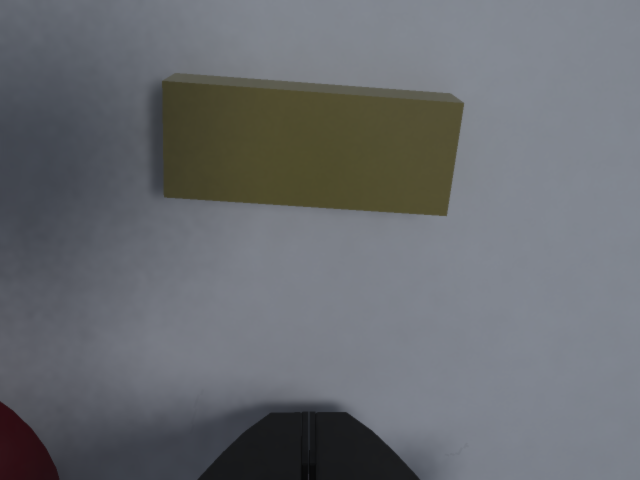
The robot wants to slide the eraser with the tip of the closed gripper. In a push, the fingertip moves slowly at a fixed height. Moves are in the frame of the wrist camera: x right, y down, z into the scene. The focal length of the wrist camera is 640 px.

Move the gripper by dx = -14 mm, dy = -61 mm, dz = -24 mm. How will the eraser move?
It slides, and turns clockwise by about 25° (seen from above).
